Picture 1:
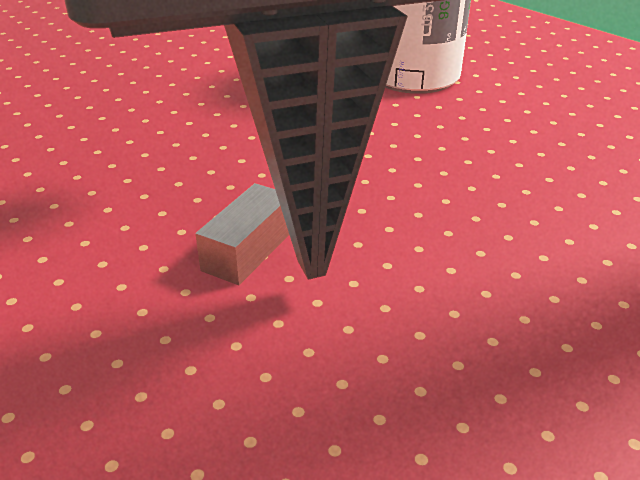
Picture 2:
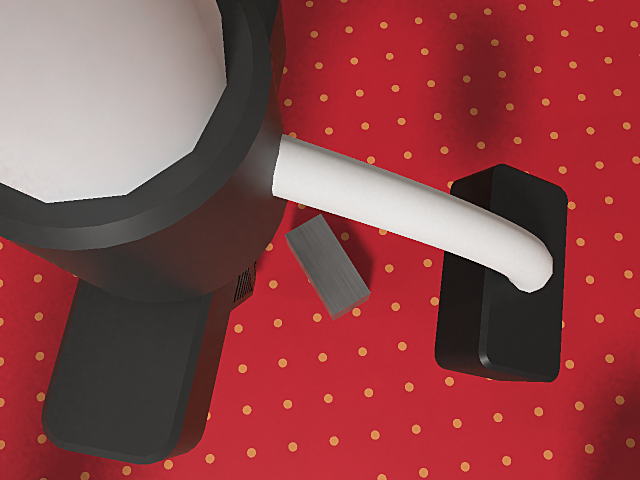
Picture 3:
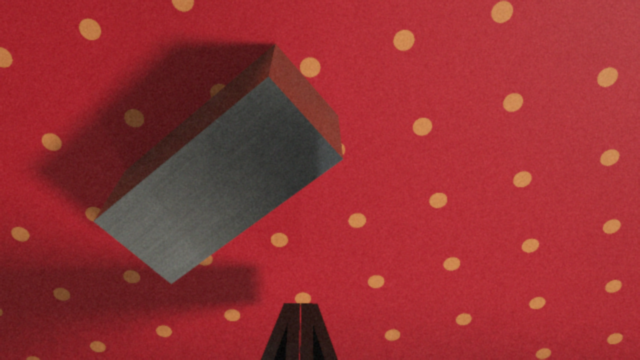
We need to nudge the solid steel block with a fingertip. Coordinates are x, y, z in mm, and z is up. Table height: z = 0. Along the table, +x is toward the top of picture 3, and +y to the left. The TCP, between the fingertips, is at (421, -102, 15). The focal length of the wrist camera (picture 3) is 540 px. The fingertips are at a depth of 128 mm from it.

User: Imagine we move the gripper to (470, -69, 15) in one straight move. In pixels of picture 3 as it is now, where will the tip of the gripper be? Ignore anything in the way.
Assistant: (127, 138)

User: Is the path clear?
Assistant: No

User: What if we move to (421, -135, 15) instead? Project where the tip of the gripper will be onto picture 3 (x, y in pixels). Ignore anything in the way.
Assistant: (437, 322)
